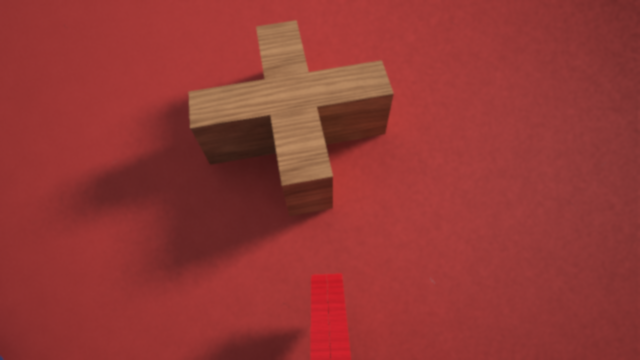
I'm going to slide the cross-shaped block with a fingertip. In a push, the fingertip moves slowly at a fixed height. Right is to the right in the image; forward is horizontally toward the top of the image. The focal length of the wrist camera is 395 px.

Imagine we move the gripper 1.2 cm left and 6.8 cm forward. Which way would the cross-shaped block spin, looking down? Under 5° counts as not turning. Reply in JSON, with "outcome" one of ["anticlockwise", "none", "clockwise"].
{"outcome": "none"}

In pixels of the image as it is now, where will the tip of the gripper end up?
(301, 141)

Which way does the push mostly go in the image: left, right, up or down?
up

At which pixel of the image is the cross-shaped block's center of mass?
(293, 114)

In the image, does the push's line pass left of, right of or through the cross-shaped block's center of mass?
Through it
